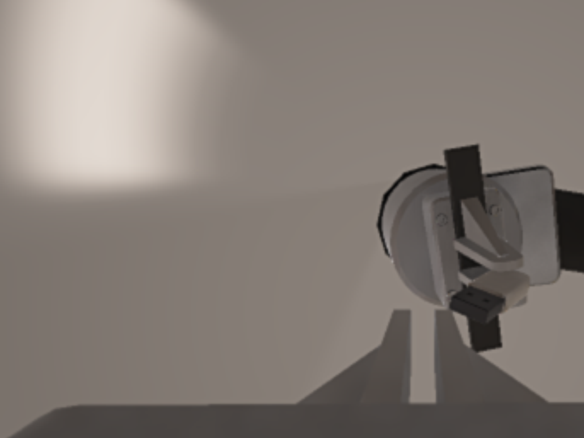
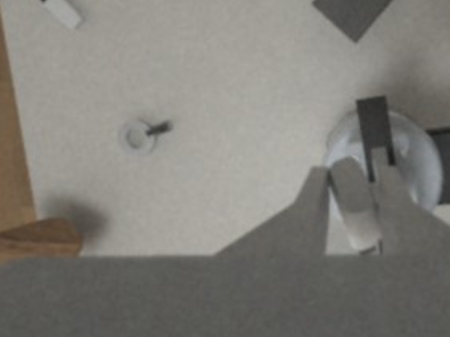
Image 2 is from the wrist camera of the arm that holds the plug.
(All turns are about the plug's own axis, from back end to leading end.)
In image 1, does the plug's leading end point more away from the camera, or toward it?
toward

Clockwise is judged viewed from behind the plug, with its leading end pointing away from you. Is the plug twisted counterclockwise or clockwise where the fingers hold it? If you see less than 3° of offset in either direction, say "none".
counterclockwise

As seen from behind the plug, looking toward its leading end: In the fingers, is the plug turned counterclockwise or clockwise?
counterclockwise

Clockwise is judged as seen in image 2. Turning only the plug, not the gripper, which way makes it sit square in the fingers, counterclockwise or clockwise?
clockwise
